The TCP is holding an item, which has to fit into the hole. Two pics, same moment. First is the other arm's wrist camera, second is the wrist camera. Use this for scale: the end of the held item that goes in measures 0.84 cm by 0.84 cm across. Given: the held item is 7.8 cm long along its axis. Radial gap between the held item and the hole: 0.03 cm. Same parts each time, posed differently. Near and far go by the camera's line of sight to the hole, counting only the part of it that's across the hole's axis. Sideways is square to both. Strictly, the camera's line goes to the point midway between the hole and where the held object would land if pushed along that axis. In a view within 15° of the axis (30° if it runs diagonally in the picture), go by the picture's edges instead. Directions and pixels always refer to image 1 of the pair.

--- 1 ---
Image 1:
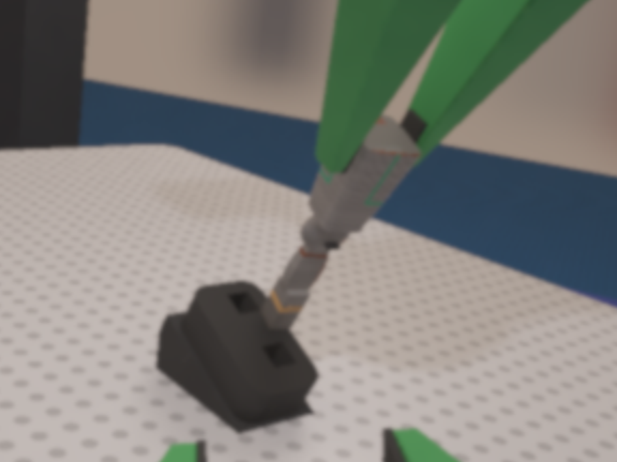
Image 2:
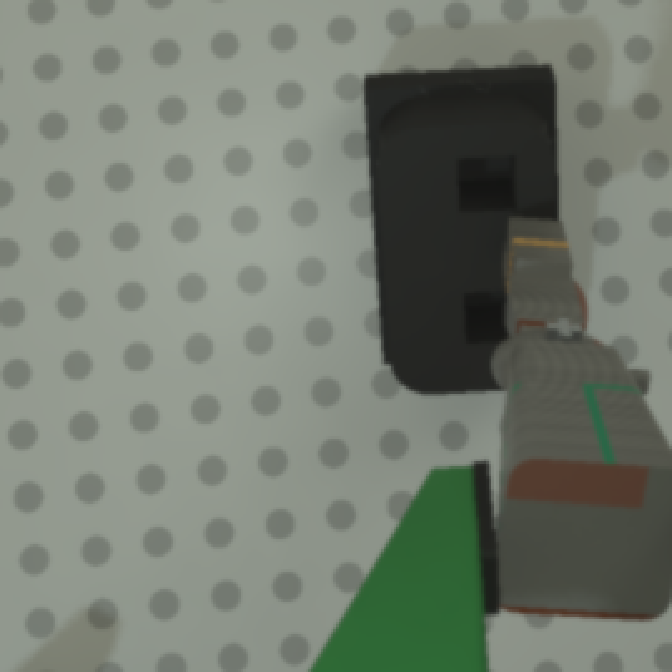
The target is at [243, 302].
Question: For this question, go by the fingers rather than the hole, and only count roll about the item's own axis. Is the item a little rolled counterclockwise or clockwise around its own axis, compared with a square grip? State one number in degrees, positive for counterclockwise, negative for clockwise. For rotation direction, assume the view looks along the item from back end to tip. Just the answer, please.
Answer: -8.9

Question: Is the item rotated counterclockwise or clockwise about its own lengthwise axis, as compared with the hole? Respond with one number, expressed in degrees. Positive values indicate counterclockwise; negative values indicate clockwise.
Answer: -8.9

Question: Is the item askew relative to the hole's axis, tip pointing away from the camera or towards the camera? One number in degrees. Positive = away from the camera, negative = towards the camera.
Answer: 0.0

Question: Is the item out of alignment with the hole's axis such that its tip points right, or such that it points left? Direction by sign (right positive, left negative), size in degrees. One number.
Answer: 0.0

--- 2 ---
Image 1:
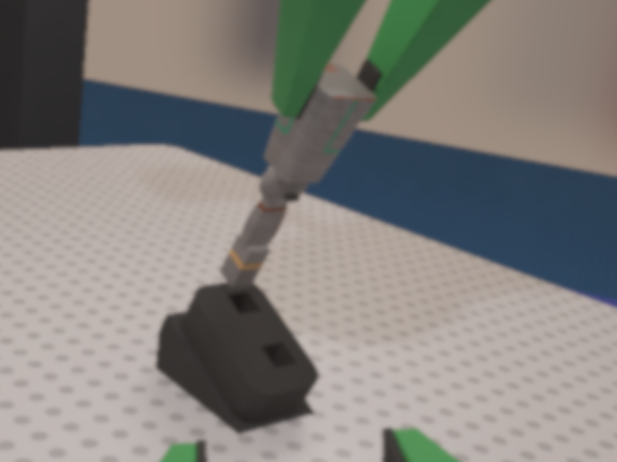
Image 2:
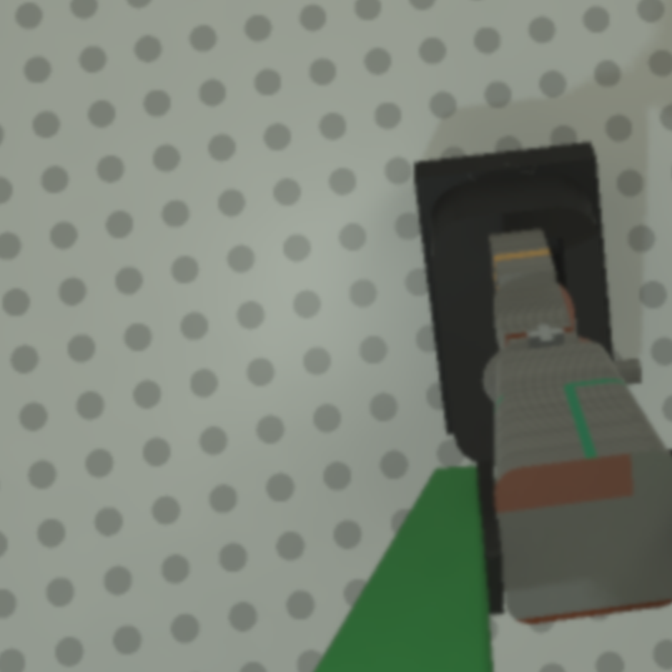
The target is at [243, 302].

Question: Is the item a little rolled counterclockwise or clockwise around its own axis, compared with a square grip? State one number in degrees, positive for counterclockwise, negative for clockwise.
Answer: 2.9

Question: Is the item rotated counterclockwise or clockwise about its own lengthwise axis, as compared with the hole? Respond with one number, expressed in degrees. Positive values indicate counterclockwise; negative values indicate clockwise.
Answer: -0.7

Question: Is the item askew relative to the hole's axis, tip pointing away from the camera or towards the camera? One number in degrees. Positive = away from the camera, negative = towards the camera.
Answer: -2.6
